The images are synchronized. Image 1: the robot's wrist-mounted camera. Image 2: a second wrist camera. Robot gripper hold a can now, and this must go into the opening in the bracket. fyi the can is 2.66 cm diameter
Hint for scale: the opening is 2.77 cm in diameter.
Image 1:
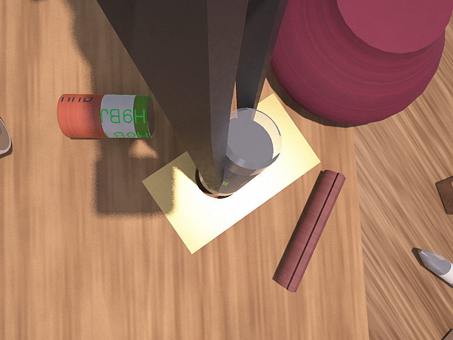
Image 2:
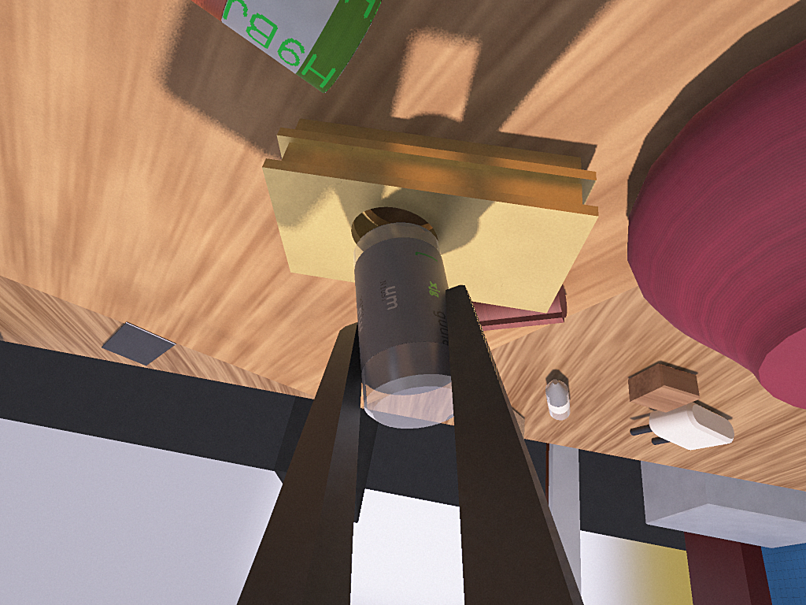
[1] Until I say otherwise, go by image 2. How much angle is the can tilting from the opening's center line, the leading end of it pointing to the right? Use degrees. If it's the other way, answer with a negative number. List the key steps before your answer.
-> Leading end at [396, 250]
50 mm back along its center line: [417, 395]
If it were straight, that would be at [361, 401]
The difference has a component of 51.6 px to the right
At about 3.97 px/mm, that's 51.6 / 3.97 = 13.0 mm
Its rear end leans asin(13.0 / 50) = 15° that way, so its leading end points to the left
Answer: -15
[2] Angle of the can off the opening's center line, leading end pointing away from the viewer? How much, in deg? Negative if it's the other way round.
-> 8
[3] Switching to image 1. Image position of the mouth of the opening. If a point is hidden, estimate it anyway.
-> [218, 175]
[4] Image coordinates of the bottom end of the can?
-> [221, 173]
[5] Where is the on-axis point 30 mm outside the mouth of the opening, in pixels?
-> [222, 172]
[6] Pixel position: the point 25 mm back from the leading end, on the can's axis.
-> [233, 159]
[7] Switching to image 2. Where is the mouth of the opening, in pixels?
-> [394, 238]
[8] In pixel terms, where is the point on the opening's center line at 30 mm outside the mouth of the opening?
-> [375, 319]
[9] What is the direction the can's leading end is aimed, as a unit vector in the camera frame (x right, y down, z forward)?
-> [-0.11, -0.79, 0.61]
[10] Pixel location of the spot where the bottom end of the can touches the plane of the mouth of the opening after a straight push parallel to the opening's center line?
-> [398, 239]
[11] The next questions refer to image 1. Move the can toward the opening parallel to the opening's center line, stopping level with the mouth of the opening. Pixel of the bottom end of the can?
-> [220, 174]
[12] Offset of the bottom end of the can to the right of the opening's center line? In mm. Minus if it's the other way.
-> 1.2
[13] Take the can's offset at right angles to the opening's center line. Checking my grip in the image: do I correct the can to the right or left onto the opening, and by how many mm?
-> Left, 1.2 mm
